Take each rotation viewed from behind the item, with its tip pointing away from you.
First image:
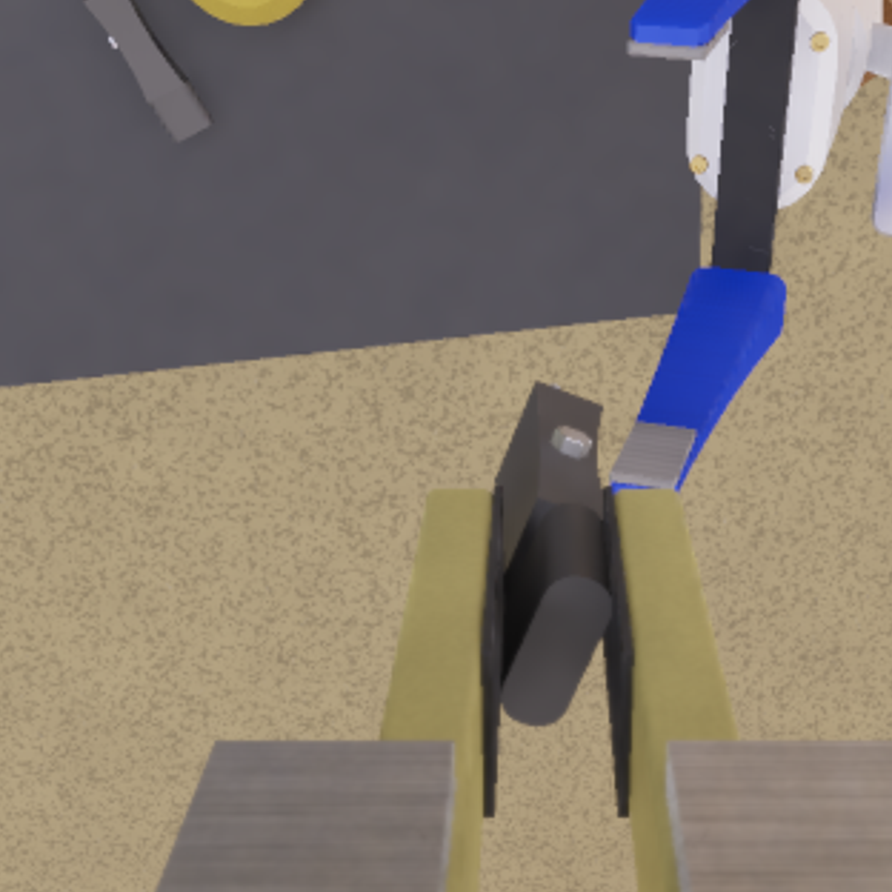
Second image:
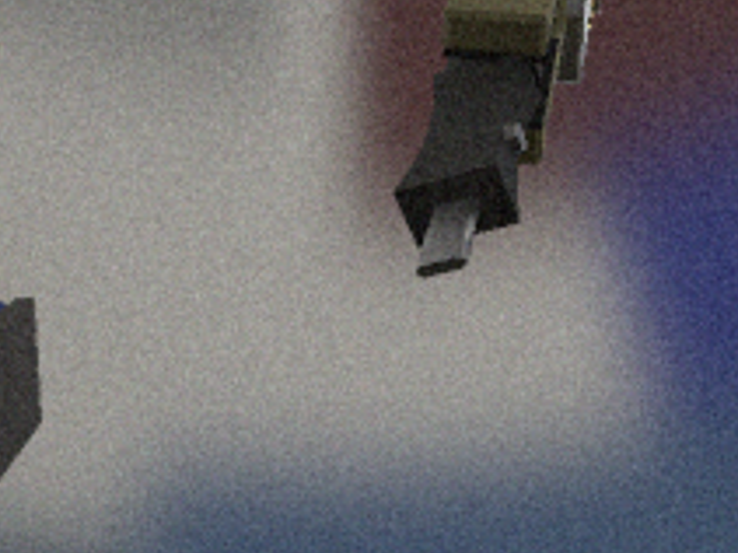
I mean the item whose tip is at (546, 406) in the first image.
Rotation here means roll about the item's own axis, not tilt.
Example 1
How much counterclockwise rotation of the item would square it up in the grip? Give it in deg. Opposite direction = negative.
22
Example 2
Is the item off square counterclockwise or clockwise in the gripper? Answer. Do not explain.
Clockwise
